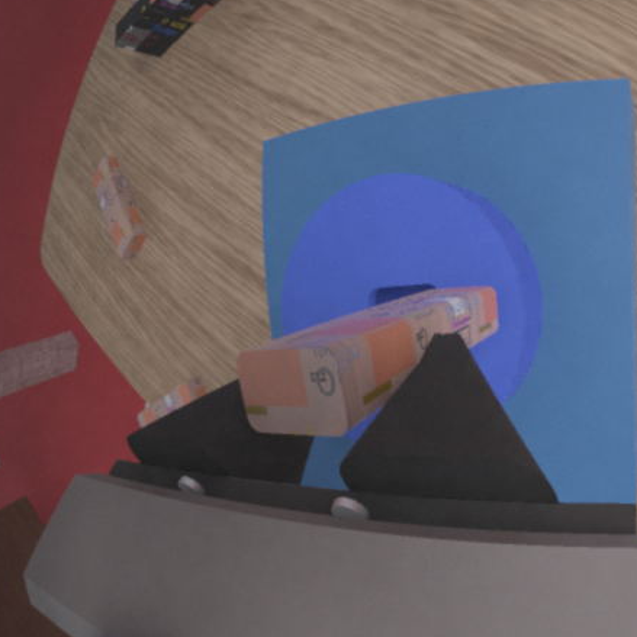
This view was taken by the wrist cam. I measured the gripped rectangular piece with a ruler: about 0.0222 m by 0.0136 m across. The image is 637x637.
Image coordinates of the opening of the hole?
(403, 313)

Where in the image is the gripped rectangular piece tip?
(460, 311)

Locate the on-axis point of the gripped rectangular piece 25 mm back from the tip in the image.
(422, 328)

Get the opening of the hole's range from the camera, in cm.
15.9 cm

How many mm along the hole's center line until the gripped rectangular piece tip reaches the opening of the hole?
2.6 mm

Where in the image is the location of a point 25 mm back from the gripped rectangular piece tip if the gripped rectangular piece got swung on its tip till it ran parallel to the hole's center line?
(422, 325)

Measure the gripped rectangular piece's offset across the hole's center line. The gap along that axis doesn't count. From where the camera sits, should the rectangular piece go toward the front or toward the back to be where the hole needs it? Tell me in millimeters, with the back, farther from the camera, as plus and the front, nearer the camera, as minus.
+19.5 mm

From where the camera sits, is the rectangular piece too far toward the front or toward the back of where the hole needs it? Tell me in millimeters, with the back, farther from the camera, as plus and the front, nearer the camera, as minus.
-19.5 mm

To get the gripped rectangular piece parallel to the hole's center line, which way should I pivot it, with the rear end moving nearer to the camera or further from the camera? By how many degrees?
1 deg nearer

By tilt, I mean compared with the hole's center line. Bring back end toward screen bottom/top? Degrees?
Toward screen top, 2°

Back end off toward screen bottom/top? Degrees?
Toward screen bottom, 2°
